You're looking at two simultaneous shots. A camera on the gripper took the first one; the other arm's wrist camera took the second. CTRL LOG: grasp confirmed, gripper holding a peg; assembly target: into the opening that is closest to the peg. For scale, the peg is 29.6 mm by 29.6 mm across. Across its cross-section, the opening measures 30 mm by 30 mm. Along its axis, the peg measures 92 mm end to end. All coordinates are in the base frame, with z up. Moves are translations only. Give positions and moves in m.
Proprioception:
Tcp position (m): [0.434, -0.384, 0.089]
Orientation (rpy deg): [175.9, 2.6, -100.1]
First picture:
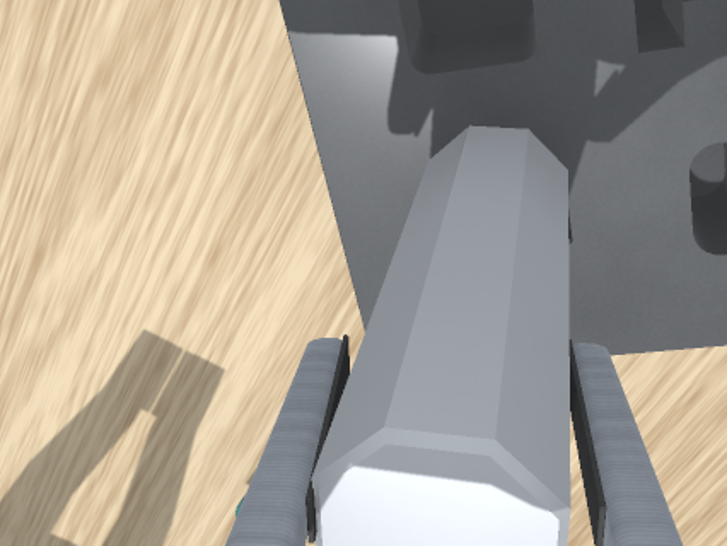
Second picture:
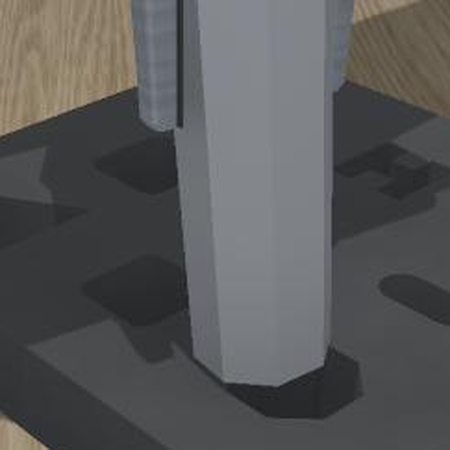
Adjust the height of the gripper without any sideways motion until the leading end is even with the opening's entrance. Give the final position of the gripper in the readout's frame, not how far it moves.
[0.434, -0.384, 0.087]

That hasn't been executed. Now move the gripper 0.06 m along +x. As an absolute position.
[0.494, -0.384, 0.089]

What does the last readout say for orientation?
[175.9, 2.6, -100.1]
